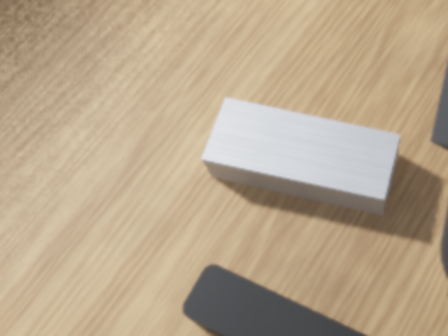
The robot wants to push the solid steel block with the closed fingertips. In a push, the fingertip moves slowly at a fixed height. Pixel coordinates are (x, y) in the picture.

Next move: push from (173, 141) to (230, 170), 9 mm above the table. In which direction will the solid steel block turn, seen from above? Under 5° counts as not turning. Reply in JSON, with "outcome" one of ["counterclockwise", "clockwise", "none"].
{"outcome": "counterclockwise"}

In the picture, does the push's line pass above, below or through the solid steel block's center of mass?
Below it

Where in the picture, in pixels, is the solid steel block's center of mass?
(304, 156)

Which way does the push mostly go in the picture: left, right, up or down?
right
